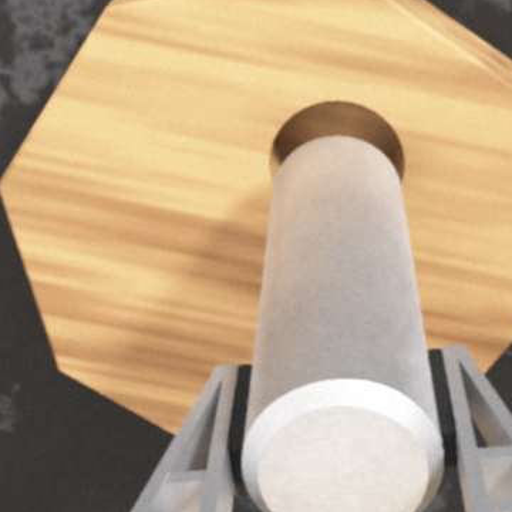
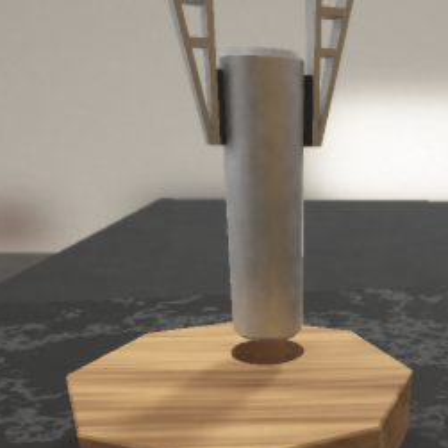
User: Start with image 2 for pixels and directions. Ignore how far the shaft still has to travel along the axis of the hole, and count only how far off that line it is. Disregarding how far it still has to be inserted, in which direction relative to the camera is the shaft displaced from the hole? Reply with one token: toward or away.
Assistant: toward
